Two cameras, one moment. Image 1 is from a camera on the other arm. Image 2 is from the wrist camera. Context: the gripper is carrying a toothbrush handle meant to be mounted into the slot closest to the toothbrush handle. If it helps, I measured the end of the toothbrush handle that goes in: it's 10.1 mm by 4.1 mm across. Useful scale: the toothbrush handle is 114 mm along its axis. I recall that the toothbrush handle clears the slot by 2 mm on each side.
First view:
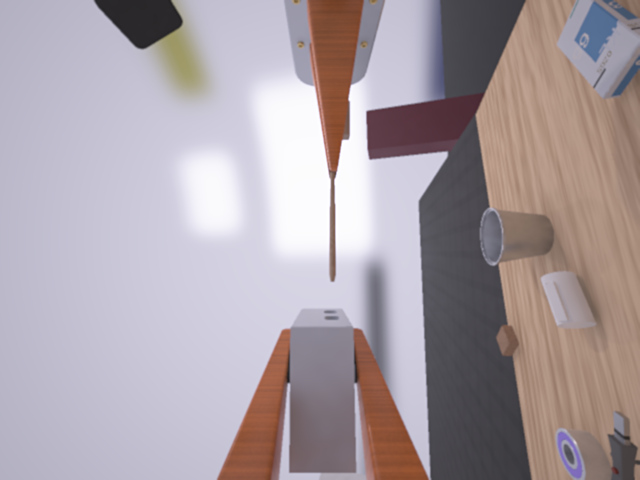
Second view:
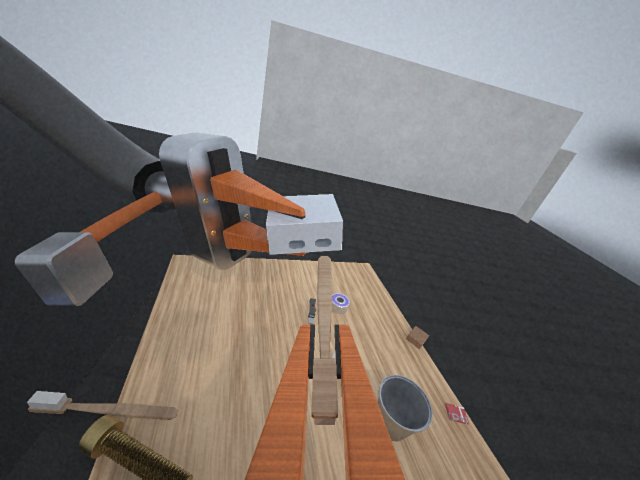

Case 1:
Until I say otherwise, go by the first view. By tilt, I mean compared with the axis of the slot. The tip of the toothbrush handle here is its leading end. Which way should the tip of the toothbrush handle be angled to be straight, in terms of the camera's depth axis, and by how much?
Toward the camera, 6°
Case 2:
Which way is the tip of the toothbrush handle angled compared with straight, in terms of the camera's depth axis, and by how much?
Away from the camera, 6°
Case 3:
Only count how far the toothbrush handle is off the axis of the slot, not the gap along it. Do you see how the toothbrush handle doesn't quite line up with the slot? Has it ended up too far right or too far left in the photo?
It's ended up too far right.
